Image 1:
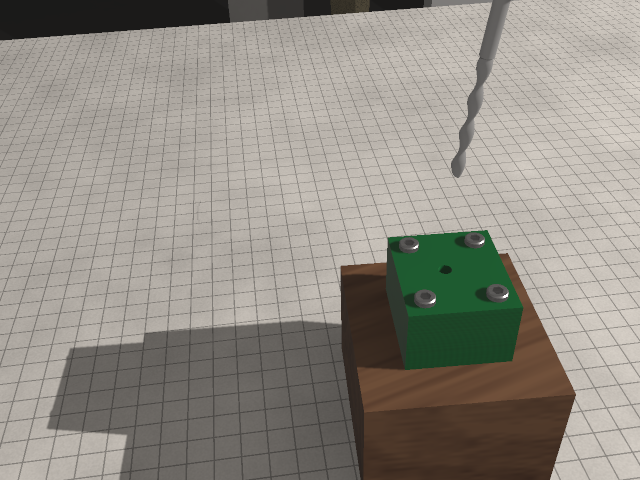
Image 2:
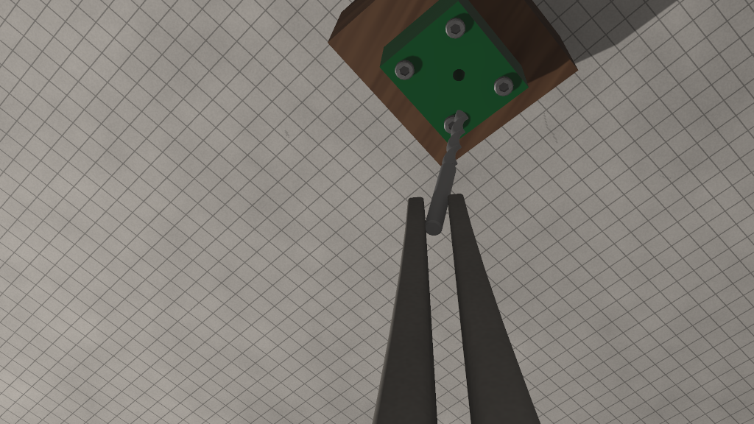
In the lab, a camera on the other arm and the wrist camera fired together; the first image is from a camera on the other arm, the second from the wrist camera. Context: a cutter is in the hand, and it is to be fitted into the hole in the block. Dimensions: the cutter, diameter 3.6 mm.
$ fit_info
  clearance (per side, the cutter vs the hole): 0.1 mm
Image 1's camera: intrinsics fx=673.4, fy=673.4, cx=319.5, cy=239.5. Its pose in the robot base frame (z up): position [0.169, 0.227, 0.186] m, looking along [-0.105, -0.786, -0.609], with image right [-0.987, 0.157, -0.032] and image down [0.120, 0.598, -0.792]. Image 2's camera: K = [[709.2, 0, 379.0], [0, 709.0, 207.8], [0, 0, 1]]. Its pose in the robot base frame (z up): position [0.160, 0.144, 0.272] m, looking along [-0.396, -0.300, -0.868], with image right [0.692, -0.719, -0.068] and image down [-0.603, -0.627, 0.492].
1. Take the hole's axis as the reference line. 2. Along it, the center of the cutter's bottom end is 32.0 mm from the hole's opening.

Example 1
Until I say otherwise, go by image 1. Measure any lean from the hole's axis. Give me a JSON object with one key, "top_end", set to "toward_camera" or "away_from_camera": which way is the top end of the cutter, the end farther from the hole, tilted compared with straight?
{"top_end": "toward_camera"}
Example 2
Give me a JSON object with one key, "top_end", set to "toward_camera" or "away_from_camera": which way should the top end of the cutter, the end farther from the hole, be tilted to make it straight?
{"top_end": "away_from_camera"}
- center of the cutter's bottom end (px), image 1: (455, 173)
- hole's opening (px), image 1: (445, 269)
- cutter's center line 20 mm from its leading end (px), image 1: (473, 105)
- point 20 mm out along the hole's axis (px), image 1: (451, 212)
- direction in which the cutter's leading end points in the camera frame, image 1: [-0.08, 0.75, 0.66]
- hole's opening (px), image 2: (458, 75)
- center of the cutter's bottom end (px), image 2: (462, 114)
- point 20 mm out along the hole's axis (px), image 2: (461, 98)
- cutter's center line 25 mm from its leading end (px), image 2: (451, 155)
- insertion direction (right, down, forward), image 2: [0.07, -0.49, 0.87]
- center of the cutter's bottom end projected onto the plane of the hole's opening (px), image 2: (458, 75)
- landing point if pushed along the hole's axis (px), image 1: (445, 269)
